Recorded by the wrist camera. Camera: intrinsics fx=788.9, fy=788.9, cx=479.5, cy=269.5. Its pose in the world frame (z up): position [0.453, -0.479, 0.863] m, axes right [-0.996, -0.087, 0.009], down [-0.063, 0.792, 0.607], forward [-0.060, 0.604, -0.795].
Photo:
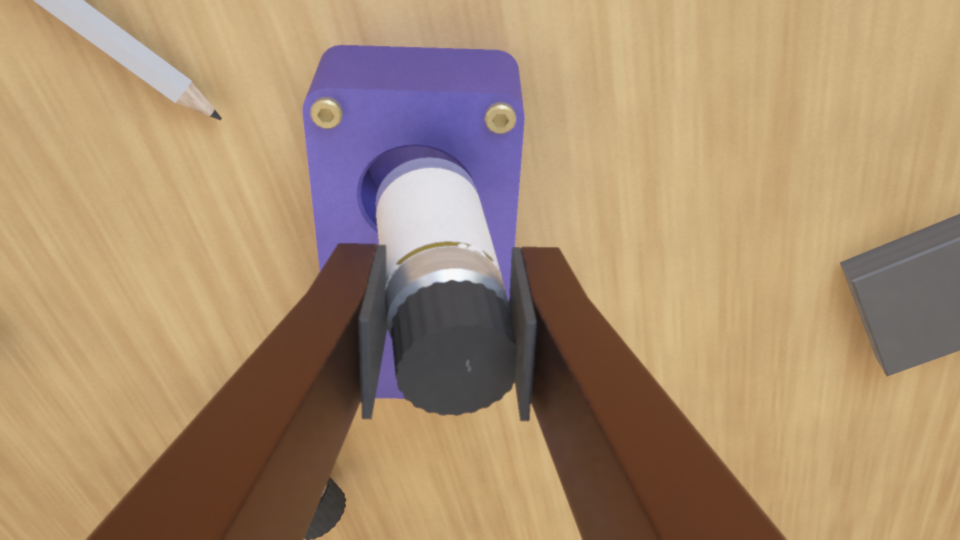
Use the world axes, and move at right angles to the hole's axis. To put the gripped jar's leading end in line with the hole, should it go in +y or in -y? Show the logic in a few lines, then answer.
Move right ≈ -2.1 mm, along [-1.00, 0.04, 0.00]
Move away from the camera ≈ 5.3 mm, along [0.04, 1.00, 0.00]
y: -2.1 × 0.04 + 5.3 × 1.0 = 5.2 mm
So: +y

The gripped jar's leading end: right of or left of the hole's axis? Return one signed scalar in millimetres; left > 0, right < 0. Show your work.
Leading end at [426, 197], hole at [417, 198]
Gap along the axis ≈ 7.8 mm
Pushed straight in, it lands at [427, 180]
Its miss has a component of 8.8 px right
Scale that way ≈ 4.24 px/mm
Offset = 8.8 / 4.24 = 2.1 mm
So: -2.1

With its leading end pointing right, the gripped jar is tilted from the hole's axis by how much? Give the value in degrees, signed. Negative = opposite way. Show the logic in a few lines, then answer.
Leading end at [426, 197]
50 mm back along its center line: [454, 347]
If it were straight, that would be at [413, 349]
The difference has a component of 41.0 px right
At about 5.66 px/mm, that's 41.0 / 5.66 = 7.2 mm
Its rear end leans asin(7.2 / 50) = 8° that way, so its leading end points left
So: -8

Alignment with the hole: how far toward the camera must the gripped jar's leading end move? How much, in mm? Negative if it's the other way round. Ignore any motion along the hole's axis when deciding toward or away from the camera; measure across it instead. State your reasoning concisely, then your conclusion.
Leading end at [426, 197], hole at [417, 198]
Gap along the axis ≈ 7.8 mm
Pushed straight in, it lands at [427, 180]
Its miss has a component of 19.1 px toward the camera
Scale that way ≈ 3.61 px/mm
Offset = 19.1 / 3.61 = 5.3 mm
So: -5.3

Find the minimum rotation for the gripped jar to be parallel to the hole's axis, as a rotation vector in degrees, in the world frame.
[-1, 8, 0]

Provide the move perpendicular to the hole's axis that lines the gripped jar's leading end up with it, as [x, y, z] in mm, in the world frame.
[2.3, 5.2, 0.0]

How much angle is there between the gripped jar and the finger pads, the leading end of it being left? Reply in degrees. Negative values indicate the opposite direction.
8

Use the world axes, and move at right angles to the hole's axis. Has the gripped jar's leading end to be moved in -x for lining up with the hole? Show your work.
Move right ≈ -2.1 mm, along [-1.00, 0.04, 0.00]
Move away from the camera ≈ 5.3 mm, along [0.04, 1.00, 0.00]
x: -2.1 × -1.0 + 5.3 × 0.04 = 2.3 mm
So: No

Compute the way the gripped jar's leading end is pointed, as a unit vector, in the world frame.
[0.15, 0.01, -0.99]

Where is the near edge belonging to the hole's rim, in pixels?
[421, 148]

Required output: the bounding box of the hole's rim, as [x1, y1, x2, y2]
[360, 148, 473, 243]

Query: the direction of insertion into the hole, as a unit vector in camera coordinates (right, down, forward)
[-0.01, -0.61, 0.79]

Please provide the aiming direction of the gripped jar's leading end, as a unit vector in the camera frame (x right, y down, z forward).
[-0.15, -0.60, 0.78]
